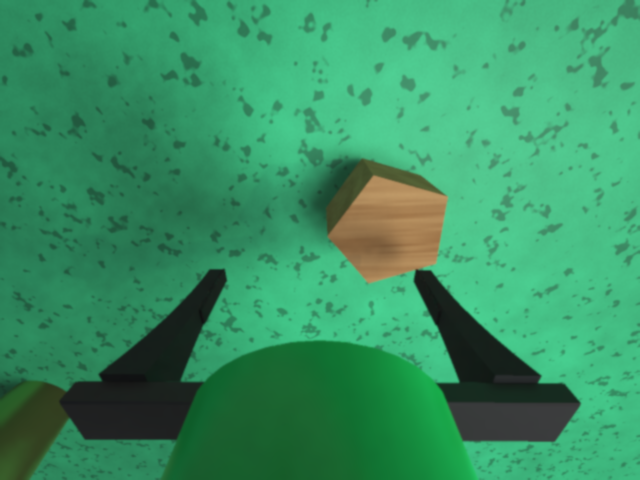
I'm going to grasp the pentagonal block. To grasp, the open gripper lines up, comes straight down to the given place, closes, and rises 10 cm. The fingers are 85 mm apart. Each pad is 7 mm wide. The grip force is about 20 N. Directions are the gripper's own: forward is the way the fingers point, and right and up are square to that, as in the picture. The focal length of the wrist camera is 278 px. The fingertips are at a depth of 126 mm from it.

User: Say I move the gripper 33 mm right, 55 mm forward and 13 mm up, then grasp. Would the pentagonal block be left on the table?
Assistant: No.

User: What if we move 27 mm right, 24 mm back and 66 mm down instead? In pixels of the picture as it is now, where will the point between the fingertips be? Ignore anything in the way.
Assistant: (375, 416)

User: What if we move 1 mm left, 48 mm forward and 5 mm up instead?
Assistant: (318, 221)

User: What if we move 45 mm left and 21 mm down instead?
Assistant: (226, 310)

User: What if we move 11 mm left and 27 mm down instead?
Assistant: (298, 319)

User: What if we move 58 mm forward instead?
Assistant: (320, 223)

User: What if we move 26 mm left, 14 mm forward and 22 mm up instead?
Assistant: (264, 217)
